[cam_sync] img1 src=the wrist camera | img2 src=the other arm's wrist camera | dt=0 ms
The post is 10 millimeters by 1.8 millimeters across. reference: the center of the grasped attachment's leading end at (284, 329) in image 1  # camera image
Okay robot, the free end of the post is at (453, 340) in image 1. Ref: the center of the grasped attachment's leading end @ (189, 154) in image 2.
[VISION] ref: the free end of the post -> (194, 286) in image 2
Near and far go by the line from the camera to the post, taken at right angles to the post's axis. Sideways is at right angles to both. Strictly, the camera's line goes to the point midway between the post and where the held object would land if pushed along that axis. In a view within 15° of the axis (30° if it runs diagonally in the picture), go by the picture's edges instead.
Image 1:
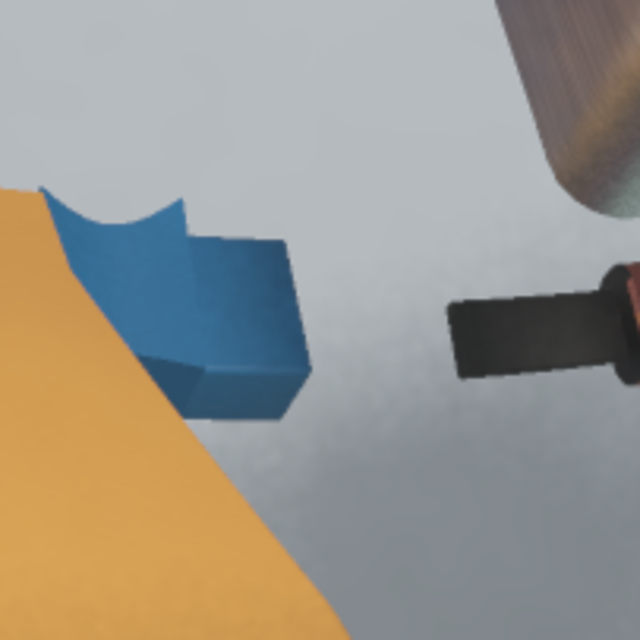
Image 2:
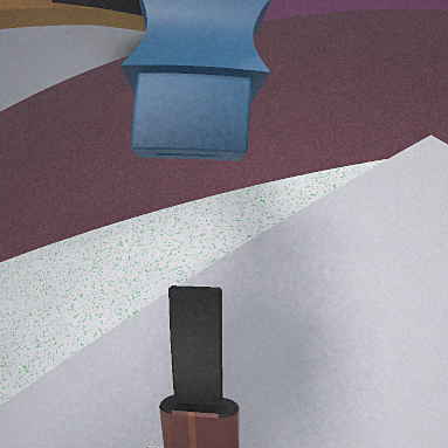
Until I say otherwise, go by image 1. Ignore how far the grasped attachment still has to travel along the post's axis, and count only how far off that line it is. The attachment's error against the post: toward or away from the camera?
Toward
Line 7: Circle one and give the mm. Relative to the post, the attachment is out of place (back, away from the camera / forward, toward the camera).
Forward, toward the camera, 5 mm
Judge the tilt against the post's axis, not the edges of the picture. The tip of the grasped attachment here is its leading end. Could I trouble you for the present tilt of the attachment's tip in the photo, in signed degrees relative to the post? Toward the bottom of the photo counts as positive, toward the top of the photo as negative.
+1.6°
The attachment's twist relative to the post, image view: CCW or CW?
CCW
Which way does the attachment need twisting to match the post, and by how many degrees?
Clockwise, 13.6°
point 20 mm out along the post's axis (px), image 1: (294, 346)
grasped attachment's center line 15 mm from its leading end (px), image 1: (149, 324)
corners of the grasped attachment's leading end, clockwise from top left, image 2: (129, 149), (248, 153), (240, 161), (138, 158)
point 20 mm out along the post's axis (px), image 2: (196, 176)
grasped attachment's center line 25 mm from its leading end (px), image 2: (201, 22)
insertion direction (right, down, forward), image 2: [-0.03, 0.99, 0.17]
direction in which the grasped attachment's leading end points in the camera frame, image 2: [-0.05, 0.98, 0.18]
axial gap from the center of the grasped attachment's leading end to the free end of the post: 23 mm
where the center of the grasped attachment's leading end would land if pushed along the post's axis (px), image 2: (187, 292)
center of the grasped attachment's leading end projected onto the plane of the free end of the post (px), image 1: (473, 322)
